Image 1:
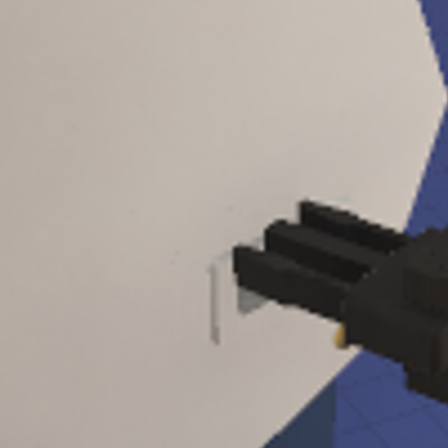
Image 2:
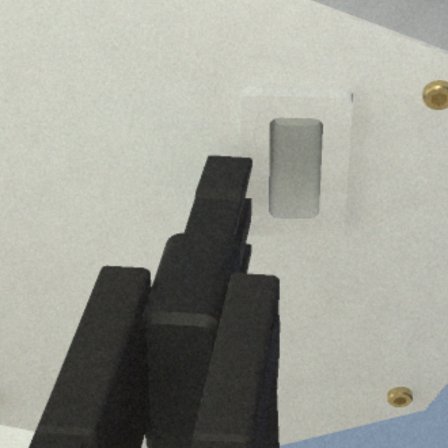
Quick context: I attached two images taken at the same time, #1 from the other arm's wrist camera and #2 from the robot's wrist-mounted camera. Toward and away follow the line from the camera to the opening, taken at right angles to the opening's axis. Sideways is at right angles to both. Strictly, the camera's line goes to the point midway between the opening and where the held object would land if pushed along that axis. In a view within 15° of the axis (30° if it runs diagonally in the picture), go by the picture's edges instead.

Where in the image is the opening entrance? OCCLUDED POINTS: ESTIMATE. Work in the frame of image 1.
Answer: (288, 272)
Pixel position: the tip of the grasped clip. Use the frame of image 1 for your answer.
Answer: (270, 241)
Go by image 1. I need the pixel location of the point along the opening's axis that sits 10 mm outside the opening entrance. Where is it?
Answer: (331, 300)
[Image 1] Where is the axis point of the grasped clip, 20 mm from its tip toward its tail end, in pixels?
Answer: (376, 279)
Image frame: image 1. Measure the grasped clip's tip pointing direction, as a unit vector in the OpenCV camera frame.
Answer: [-0.77, -0.27, 0.57]
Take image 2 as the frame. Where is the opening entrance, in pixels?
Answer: (295, 170)
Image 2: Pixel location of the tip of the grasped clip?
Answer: (230, 205)
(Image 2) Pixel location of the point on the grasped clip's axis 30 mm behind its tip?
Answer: (193, 345)
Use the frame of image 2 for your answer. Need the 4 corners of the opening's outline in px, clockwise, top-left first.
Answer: (269, 117), (323, 118), (319, 218), (268, 218)
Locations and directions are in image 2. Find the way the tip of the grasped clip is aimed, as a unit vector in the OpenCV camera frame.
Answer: [-0.02, -0.47, 0.88]
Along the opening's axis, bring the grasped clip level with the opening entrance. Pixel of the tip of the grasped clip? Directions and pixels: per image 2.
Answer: (231, 196)
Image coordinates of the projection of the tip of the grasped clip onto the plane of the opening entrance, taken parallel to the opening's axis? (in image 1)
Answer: (261, 235)
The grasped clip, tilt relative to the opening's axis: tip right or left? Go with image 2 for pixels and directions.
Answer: right
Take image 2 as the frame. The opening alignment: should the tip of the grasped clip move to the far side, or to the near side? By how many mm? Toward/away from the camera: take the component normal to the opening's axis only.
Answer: near side, 6 mm
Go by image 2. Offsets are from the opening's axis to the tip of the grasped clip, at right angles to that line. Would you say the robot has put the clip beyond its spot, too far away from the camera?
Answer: Yes
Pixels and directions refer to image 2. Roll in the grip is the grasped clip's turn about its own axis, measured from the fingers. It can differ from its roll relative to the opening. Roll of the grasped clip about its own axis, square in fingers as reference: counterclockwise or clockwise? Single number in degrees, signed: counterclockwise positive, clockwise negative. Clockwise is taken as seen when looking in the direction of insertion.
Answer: 0
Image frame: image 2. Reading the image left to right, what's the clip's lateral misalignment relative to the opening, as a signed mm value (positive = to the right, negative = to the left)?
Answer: -9 mm
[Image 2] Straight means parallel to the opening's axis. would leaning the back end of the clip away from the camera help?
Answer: yes
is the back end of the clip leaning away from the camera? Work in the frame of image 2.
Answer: no
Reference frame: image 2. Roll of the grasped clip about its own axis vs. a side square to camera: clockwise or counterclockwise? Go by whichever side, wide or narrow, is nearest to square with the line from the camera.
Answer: counterclockwise
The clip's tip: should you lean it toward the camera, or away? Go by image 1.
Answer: away
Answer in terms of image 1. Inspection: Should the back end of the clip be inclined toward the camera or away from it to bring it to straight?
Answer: The back end should be inclined 4° toward the camera.
